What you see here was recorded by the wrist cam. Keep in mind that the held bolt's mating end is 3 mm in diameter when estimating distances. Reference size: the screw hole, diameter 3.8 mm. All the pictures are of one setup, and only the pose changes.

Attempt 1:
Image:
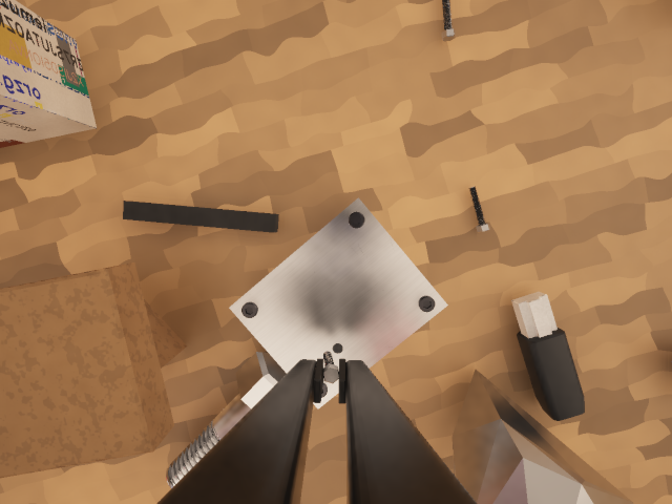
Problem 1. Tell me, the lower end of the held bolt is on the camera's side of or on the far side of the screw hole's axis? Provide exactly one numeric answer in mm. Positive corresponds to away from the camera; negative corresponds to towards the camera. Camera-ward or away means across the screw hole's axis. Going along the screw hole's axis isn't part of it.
-1.3
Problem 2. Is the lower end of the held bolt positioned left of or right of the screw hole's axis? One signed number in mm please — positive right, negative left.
-3.4
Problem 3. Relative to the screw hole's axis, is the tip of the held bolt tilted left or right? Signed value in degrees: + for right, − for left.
-5.5
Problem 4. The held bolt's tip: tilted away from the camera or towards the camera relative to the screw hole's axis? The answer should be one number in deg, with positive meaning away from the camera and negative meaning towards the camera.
2.4
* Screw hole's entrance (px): (337, 348)
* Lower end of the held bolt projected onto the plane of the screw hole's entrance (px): (328, 344)

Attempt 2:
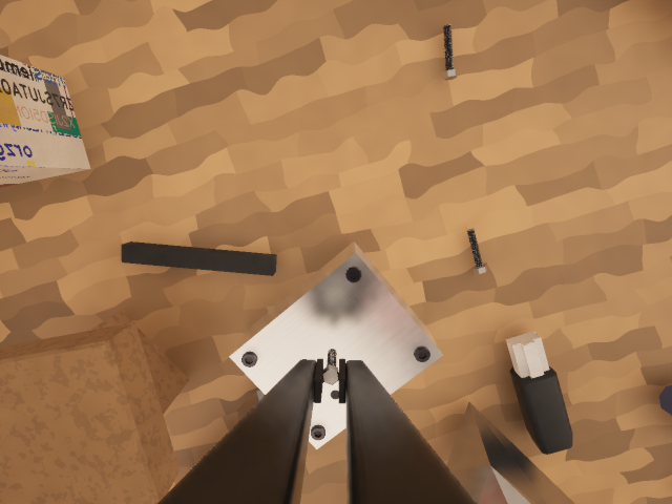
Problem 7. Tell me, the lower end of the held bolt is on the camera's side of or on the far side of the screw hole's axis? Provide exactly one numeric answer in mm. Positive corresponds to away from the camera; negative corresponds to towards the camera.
-22.2
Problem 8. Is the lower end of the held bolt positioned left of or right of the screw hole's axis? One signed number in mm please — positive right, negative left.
-1.8
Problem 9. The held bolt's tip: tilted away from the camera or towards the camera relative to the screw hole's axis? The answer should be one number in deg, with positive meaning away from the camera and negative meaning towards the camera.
2.3
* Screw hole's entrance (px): (335, 394)
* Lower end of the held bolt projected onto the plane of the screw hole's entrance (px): (333, 338)
